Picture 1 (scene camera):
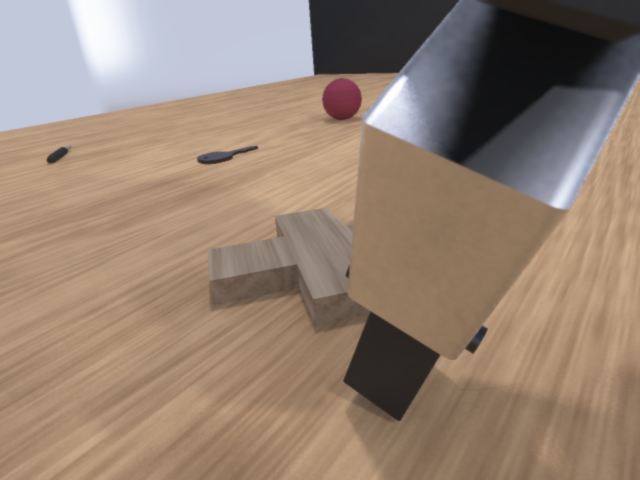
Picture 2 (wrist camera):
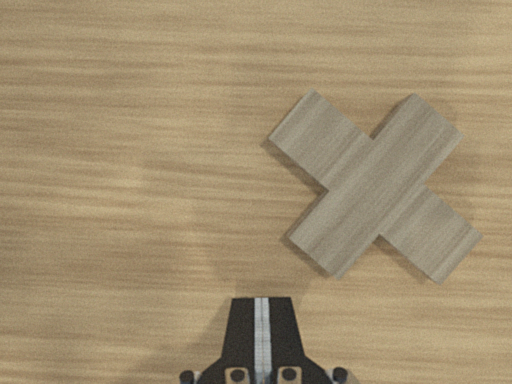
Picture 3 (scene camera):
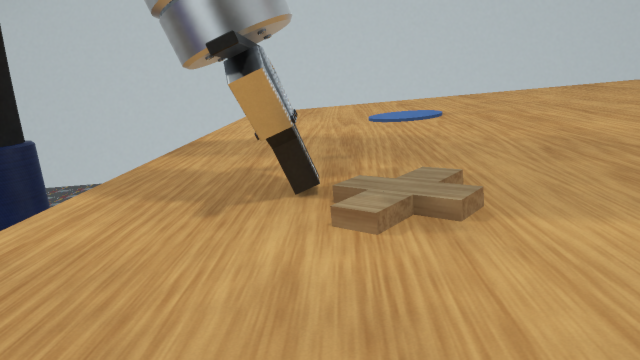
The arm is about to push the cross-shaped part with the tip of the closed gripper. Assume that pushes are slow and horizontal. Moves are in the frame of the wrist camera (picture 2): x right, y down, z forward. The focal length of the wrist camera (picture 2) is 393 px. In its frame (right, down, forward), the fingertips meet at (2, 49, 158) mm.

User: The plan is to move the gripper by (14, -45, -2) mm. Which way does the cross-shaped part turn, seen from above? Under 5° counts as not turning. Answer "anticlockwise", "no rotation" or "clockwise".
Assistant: clockwise
